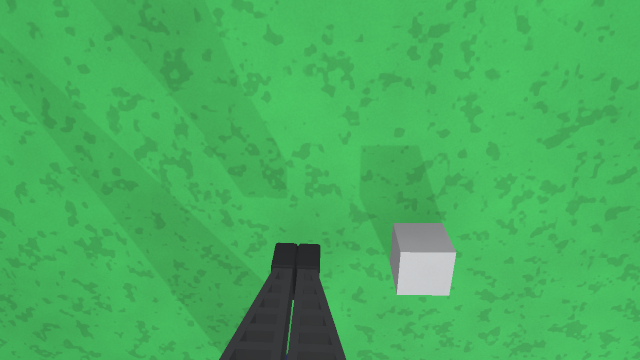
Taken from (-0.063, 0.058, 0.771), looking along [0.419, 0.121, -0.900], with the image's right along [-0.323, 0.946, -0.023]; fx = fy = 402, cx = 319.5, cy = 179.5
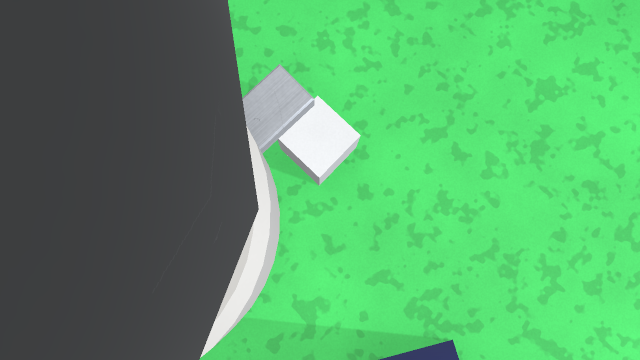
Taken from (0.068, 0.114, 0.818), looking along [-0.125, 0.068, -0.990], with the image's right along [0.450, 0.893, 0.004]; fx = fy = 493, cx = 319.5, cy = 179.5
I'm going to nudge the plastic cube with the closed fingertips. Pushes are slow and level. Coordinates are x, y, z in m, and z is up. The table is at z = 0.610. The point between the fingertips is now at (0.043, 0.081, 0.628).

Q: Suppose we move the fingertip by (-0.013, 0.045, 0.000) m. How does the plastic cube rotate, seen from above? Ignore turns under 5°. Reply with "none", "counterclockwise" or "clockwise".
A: none
